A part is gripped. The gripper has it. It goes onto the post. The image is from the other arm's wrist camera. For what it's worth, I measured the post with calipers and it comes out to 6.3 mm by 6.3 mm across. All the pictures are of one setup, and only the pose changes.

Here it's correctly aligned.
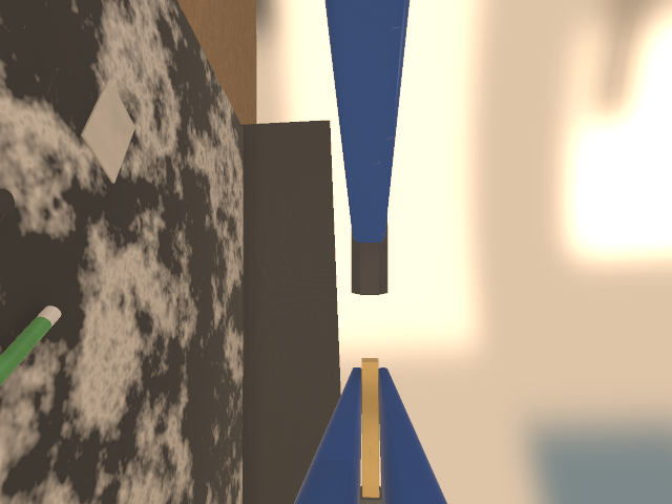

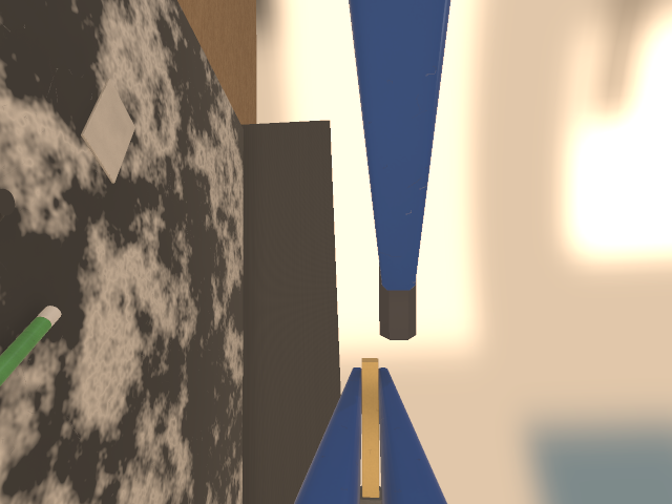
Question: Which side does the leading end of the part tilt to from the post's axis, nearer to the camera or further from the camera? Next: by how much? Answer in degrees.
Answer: 6° further
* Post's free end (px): (370, 360)

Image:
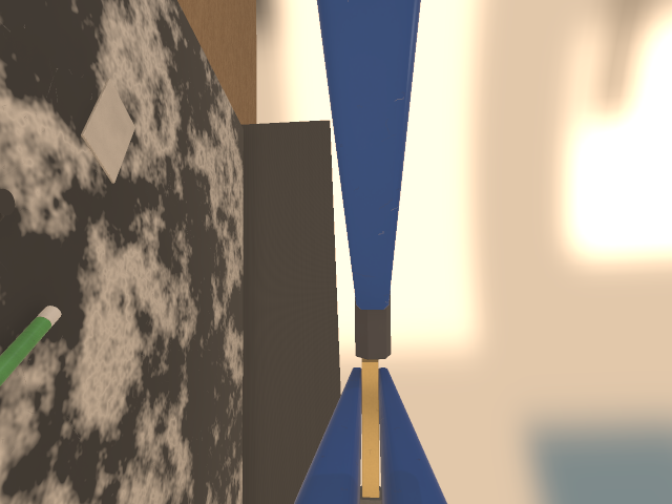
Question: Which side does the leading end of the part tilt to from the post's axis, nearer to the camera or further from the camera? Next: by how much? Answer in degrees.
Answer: 0°
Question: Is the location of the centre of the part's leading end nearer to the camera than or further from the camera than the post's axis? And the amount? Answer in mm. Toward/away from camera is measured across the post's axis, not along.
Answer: 0.6 mm nearer
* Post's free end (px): (370, 360)

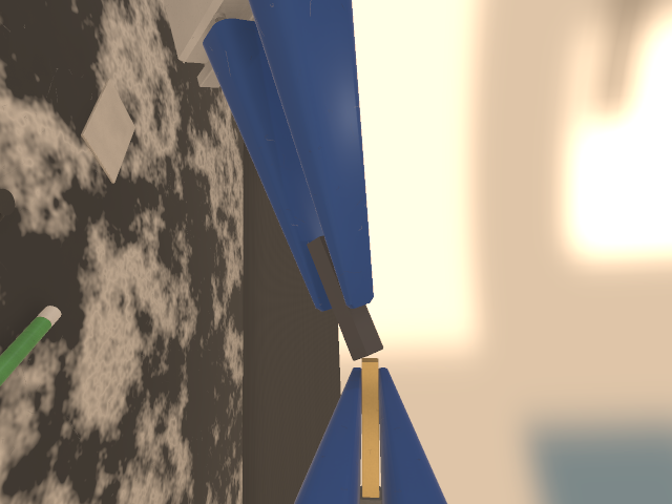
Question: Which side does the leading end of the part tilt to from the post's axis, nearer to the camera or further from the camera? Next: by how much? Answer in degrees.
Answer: 11° nearer
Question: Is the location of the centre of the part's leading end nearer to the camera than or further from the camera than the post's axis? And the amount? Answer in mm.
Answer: 2.9 mm nearer
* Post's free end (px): (370, 360)
